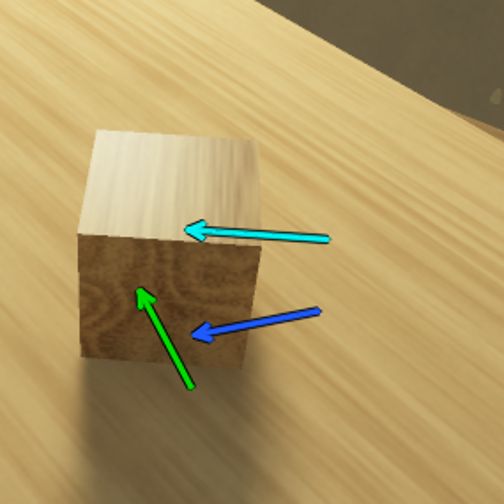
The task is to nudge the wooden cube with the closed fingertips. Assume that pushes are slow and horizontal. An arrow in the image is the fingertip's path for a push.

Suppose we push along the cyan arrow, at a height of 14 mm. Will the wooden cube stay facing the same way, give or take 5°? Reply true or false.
false
